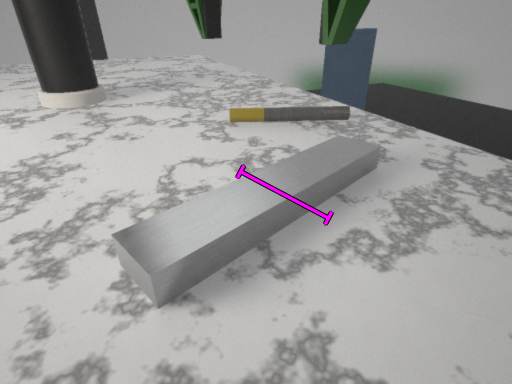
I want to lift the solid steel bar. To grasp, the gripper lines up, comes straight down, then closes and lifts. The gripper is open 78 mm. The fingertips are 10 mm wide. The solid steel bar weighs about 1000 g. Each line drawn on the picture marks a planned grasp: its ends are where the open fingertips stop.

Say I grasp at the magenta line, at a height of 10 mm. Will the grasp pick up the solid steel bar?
Yes.
